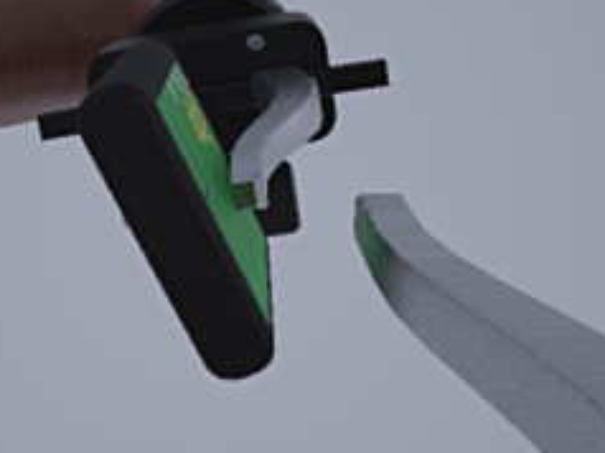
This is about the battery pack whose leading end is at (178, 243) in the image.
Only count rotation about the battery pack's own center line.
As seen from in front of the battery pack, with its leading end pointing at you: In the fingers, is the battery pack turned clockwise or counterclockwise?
Counterclockwise
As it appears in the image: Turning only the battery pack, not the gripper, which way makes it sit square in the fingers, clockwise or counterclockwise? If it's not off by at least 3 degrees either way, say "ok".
Clockwise
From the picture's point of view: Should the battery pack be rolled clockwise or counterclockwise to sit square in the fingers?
Clockwise
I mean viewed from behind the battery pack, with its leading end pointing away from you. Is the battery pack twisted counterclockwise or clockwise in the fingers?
Clockwise
